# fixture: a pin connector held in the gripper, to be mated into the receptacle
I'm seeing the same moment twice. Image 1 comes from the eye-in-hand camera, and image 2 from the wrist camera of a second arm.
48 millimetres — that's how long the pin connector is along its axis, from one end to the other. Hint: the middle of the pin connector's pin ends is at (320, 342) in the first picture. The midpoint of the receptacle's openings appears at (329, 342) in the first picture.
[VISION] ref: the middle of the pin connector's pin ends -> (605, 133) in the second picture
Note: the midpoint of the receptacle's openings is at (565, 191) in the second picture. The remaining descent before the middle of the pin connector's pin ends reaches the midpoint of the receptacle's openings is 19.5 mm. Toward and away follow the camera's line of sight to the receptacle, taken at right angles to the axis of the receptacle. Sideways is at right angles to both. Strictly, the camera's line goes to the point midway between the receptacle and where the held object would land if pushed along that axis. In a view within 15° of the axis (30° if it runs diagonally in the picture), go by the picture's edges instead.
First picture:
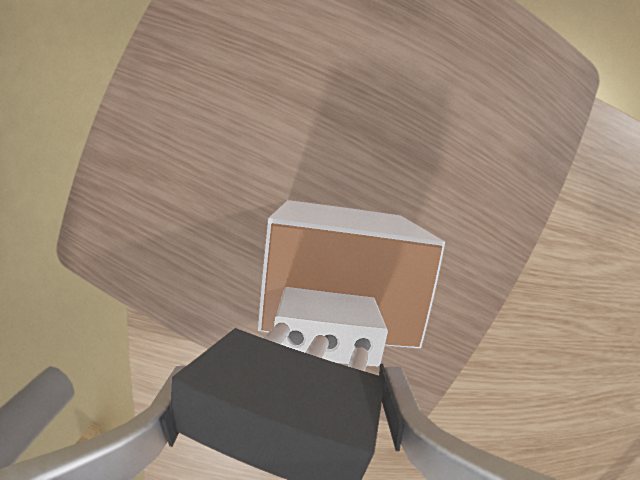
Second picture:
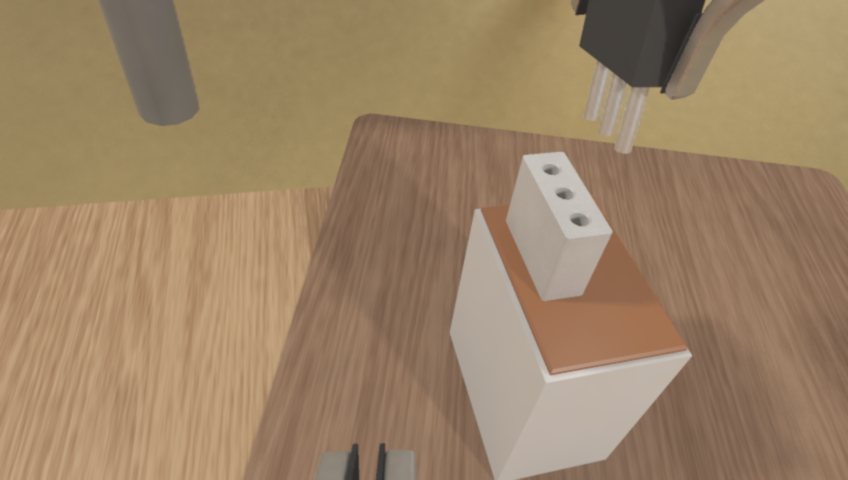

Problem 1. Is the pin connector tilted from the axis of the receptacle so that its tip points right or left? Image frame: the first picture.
right
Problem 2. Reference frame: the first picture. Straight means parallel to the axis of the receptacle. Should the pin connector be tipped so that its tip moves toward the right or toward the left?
Its tip should move toward the left.
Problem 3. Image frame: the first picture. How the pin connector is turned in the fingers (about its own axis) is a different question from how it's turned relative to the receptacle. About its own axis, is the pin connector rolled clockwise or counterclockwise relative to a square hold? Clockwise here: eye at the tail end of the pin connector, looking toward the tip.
clockwise
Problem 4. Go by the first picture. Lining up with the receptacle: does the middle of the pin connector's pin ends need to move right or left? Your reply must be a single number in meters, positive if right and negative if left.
0.0027
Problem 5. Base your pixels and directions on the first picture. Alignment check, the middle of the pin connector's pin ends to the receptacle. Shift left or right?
right
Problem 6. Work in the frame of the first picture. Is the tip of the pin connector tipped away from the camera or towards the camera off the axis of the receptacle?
away
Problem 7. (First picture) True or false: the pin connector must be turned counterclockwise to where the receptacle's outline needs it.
True
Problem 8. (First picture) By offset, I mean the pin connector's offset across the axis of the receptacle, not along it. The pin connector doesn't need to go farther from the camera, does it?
Yes, it does.
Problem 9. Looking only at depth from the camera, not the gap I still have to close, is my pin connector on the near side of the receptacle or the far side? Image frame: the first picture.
It's on the near side.
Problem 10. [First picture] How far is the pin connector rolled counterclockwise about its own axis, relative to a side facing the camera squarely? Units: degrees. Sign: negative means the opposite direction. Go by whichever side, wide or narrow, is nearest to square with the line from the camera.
12.6
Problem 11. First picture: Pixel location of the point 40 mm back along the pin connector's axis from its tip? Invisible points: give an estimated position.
(275, 420)
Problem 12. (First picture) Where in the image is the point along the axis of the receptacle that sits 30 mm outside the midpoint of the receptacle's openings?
(331, 392)
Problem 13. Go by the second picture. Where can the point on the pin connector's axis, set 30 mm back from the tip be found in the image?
(632, 33)
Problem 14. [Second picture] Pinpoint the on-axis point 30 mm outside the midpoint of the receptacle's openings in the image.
(592, 115)
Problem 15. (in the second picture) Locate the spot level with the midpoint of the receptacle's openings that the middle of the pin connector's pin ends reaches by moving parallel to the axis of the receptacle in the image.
(587, 180)
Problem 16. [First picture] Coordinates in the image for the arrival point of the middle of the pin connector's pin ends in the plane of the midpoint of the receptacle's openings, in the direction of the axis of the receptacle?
(320, 316)
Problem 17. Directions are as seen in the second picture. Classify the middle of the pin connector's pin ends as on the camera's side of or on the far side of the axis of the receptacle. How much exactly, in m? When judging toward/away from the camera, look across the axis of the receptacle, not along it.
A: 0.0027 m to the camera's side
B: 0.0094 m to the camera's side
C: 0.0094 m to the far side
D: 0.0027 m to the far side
C
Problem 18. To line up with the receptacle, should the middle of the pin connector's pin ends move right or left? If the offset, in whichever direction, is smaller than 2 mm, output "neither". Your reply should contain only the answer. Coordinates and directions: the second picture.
left
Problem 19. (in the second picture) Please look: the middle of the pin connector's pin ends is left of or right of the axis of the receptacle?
right
